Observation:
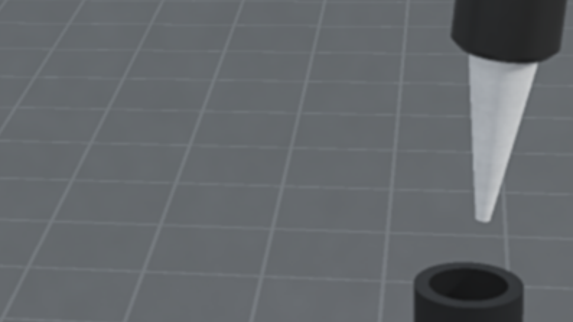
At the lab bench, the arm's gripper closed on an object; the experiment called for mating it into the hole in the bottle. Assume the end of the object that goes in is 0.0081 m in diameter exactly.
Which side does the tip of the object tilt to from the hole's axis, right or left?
left
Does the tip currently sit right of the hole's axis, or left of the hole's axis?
right
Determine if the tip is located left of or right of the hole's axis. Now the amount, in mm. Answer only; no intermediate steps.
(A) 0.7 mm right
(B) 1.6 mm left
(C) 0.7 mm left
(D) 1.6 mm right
D
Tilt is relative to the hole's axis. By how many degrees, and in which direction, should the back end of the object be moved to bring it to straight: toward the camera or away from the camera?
2°, toward the camera
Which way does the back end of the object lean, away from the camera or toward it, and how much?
Away from the camera, 2 degrees.
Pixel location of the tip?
[482, 218]
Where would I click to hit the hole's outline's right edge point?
[508, 286]
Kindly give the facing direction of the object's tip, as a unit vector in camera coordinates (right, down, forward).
[-0.05, 0.96, 0.28]
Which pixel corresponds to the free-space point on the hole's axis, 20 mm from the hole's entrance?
[469, 127]
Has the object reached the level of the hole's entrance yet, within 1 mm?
no
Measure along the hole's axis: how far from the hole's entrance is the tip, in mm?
8.3 mm
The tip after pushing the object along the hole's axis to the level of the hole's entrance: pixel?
[481, 283]
